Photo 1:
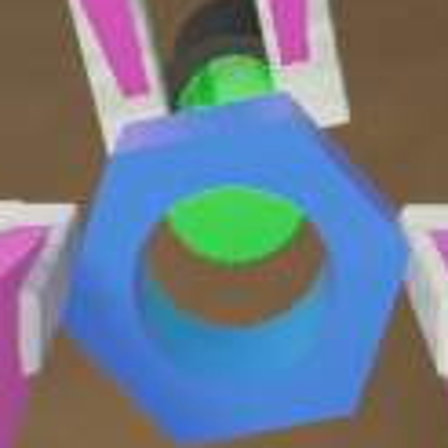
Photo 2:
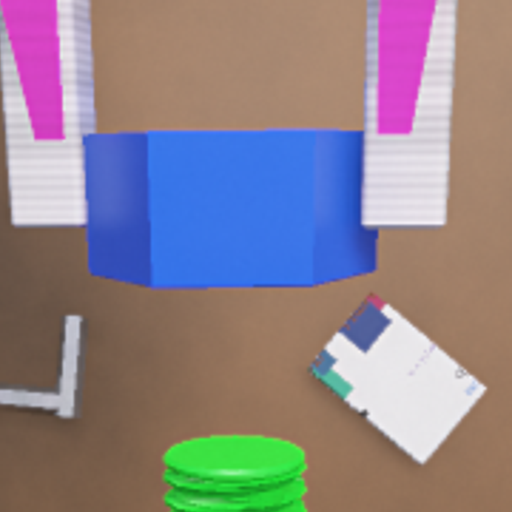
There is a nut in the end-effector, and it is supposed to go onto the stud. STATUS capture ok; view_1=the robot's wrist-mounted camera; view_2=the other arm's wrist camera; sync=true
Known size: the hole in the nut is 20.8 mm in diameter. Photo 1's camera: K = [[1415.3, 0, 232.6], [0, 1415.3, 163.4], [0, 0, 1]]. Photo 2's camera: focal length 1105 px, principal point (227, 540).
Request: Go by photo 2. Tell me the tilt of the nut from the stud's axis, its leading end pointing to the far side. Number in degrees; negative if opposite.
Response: 0
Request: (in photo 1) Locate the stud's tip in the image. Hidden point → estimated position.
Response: (235, 193)
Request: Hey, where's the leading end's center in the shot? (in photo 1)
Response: (234, 241)
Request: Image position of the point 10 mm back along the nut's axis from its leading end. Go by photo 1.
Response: (234, 266)
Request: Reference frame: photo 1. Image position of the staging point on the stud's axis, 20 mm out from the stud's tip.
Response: (235, 233)
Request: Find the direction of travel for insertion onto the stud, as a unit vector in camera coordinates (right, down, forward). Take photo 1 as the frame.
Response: [0.01, -0.21, 0.98]
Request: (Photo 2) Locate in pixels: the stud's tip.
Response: (234, 452)
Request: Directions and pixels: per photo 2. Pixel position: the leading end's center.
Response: (232, 273)
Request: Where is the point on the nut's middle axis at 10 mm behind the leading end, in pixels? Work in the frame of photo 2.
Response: (231, 192)
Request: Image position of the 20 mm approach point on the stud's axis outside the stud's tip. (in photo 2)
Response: (232, 302)
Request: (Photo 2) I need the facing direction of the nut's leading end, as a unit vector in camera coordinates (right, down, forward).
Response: [0.01, 0.94, 0.33]
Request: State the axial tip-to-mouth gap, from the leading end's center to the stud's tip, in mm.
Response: 23.7
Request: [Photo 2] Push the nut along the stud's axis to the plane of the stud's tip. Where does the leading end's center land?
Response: (234, 452)
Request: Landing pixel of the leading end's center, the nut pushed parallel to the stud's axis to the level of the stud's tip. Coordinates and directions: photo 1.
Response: (235, 193)
